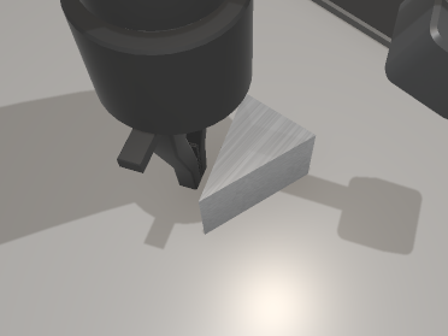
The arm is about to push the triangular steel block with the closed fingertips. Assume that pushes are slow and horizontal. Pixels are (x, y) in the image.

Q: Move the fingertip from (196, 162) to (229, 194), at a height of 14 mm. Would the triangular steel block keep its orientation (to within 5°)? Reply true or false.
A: false
